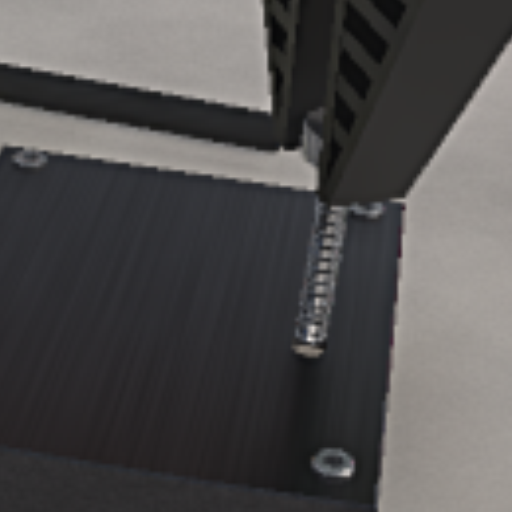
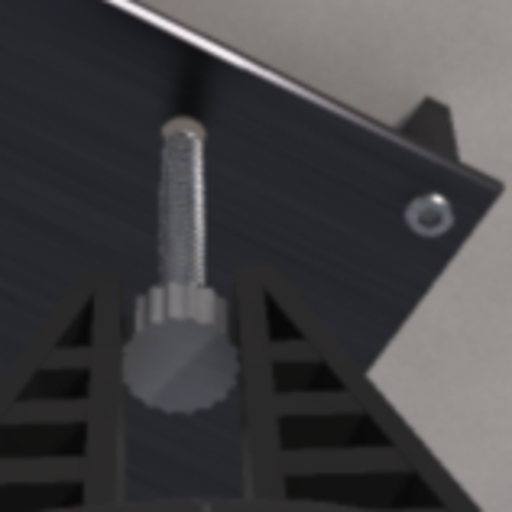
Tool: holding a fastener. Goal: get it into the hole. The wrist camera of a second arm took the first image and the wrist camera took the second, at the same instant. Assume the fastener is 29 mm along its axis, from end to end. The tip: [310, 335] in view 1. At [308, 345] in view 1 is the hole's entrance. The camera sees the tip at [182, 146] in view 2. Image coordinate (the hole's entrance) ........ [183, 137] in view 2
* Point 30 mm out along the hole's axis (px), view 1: [338, 127]
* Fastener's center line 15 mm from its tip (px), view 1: [327, 232]
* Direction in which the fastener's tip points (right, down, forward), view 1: [-0.12, 0.88, 0.45]
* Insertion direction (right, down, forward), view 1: [-0.10, 0.90, 0.41]
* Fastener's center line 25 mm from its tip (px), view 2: [180, 326]
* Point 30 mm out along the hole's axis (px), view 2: [162, 359]
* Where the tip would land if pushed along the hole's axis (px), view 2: [183, 137]
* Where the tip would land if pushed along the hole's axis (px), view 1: [309, 345]
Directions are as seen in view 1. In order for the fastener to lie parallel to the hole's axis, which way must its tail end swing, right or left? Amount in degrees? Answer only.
Left, 2 degrees
